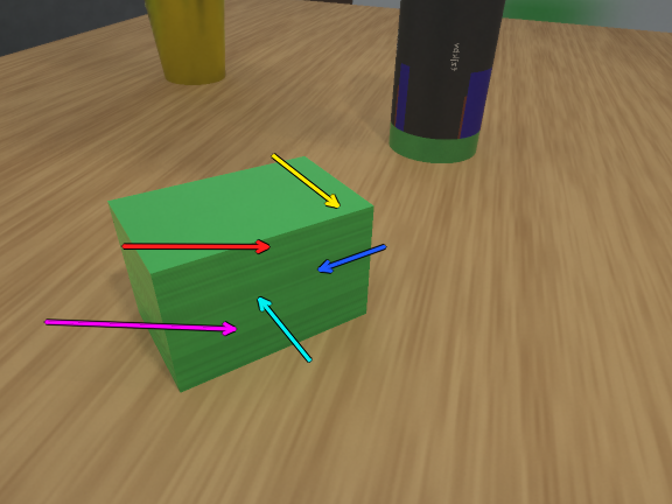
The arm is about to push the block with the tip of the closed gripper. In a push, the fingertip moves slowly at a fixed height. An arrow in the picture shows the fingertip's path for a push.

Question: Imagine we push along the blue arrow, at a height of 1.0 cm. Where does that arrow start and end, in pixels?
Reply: From [384, 246] to [320, 269]

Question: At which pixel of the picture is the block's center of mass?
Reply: [248, 262]

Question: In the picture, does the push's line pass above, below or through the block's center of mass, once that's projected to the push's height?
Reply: Through it

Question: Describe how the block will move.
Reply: It slides along with almost no turn.
